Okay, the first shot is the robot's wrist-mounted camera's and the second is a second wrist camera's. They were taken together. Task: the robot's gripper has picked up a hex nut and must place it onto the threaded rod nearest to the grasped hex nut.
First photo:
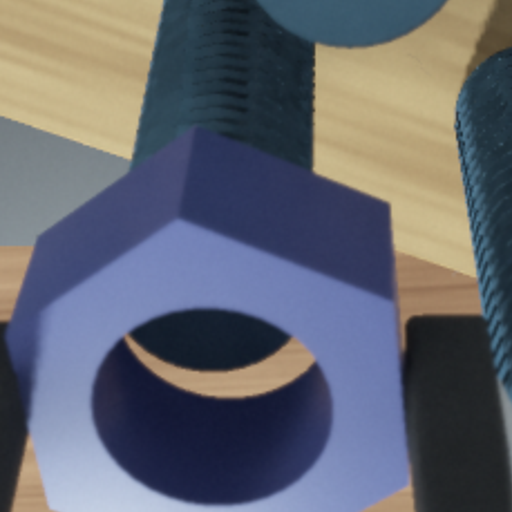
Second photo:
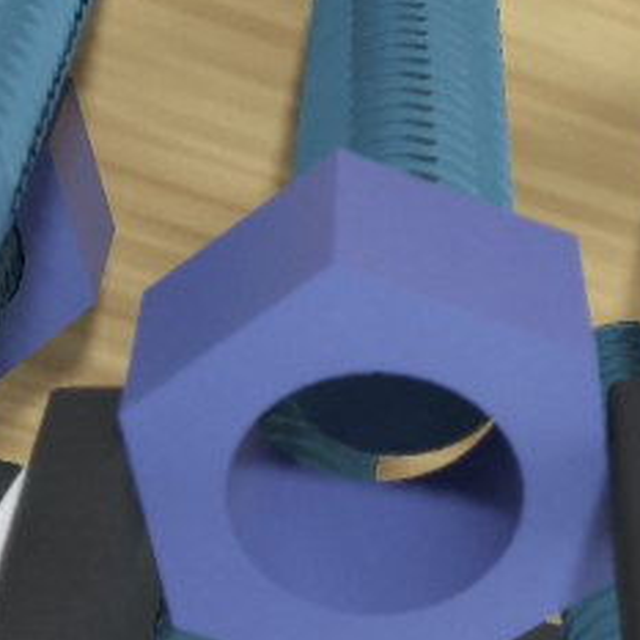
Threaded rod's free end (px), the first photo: (208, 291)
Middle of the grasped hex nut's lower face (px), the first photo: (225, 306)
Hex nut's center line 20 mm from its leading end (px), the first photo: (211, 409)
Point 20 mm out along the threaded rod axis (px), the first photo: (197, 391)
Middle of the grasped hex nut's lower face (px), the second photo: (375, 369)
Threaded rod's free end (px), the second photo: (397, 357)
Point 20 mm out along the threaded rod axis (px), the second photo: (393, 481)
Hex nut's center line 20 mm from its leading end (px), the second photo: (374, 496)
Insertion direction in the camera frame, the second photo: [0.04, -0.60, 0.80]
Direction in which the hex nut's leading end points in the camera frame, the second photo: [0.03, -0.60, 0.80]
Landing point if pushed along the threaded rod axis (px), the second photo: (375, 354)
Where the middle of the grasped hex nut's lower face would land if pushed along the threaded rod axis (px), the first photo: (226, 294)

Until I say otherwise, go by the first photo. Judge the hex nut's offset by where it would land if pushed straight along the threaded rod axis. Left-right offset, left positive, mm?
-2 mm

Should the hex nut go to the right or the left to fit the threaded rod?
It should go to the left.

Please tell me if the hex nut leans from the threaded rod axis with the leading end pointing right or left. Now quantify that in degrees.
Right, 1 degree

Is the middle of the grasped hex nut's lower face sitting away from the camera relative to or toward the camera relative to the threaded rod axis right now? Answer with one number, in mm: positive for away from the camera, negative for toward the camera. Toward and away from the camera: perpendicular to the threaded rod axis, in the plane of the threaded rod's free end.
0

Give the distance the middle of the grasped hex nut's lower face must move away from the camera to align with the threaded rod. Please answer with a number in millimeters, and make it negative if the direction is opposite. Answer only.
0
